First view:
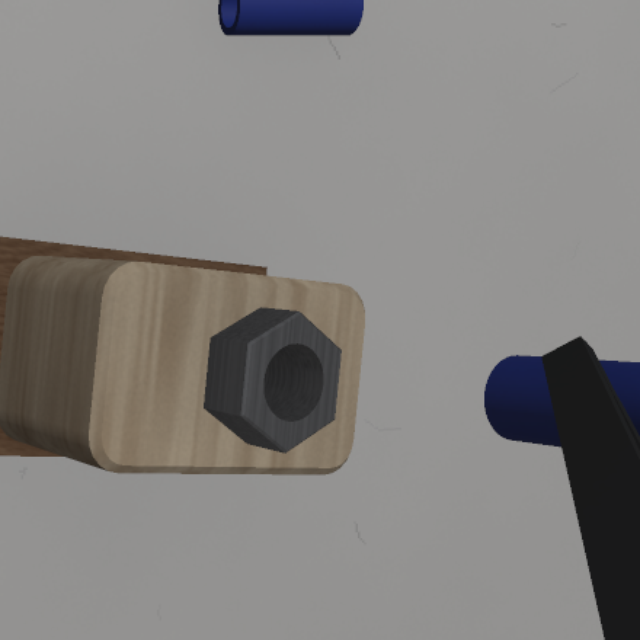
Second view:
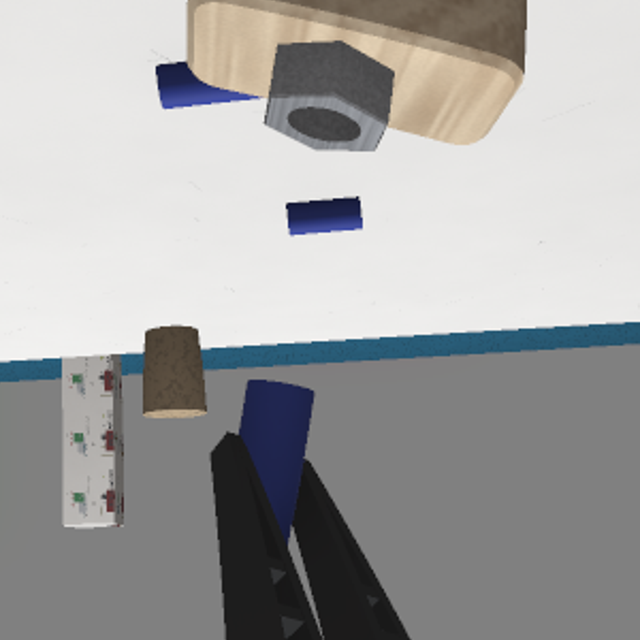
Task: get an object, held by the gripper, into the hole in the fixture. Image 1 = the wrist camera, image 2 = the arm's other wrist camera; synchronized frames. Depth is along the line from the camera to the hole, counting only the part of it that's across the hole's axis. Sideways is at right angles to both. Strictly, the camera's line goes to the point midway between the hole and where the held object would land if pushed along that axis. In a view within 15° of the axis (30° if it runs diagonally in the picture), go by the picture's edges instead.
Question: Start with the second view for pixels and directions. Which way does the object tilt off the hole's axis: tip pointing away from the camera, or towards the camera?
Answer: towards

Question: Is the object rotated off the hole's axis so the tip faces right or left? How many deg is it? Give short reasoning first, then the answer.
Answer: Tip at [281, 386]
10 mm back along its center line: [270, 451]
If it were straight, that would be at [265, 450]
The difference has a component of 4.9 px right
At about 6.41 px/mm, that's 4.9 / 6.41 = 0.8 mm
Its tail end leans asin(0.8 / 10) = 5° that way, so its tip points left
=> left, 5°

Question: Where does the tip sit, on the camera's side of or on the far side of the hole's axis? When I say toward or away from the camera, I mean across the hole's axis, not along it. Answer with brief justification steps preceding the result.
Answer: The second view: tip at [281, 386], hole at [324, 125]
The first view: tip at [515, 397], hole at [294, 382]
Let g be the gap along the axis, d the offset away from the second view's camera, and s the offset to the right in the second view
s ≈ 1.2 mm
In the second view it looks 39.9 mm out along the axis: 0.91 g + 0.42 d = 39.9
In the first view it looks -3.0 mm across the axis (down is positive): -0.99 d + 0.16 s = -3.0
Solving: g = 42.4 mm, d = 3.2 mm
=> far side
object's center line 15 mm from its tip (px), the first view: [617, 407]
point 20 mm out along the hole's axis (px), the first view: [389, 399]
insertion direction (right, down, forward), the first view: [-0.49, -0.05, 0.87]
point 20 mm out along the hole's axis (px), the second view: [303, 240]
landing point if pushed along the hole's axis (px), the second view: [330, 134]
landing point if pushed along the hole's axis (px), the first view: [288, 362]
